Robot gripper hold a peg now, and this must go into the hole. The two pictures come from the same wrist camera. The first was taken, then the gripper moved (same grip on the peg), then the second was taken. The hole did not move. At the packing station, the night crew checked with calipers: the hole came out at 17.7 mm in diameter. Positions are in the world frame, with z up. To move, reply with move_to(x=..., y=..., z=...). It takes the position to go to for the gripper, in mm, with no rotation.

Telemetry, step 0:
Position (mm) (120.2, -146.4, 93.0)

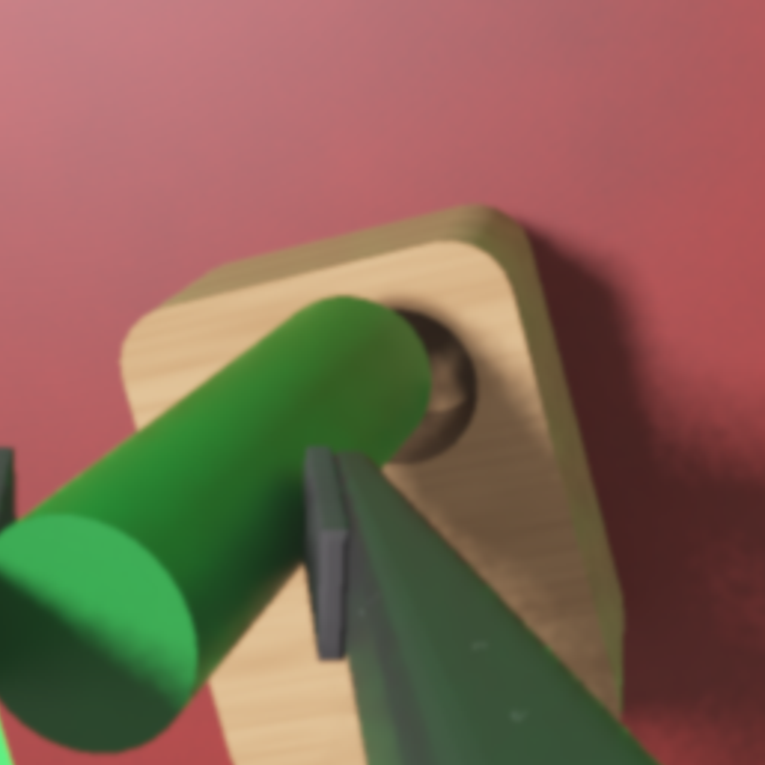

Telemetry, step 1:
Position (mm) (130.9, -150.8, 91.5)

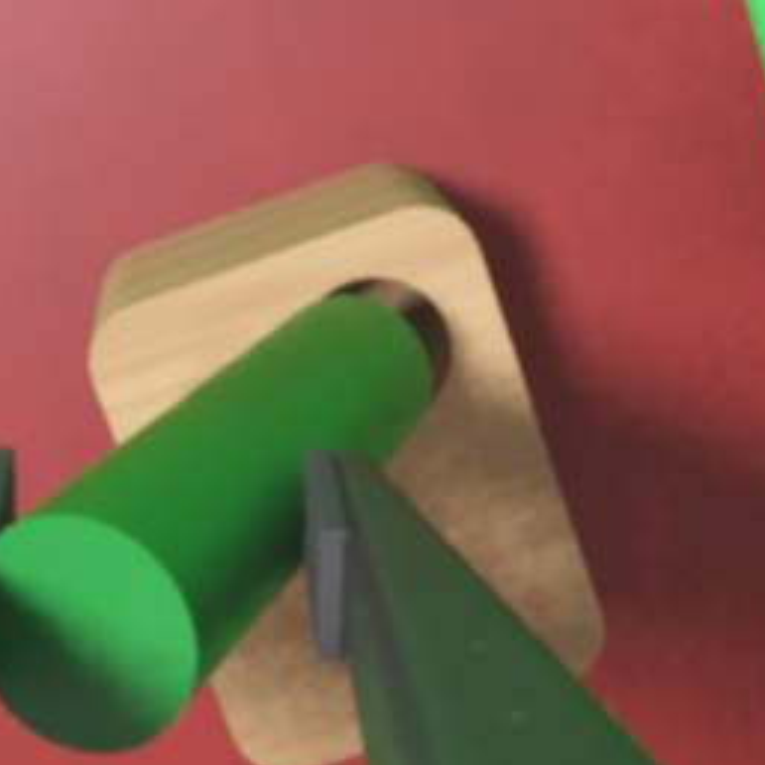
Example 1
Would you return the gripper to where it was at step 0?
move_to(x=120.2, y=-146.4, z=93.0)
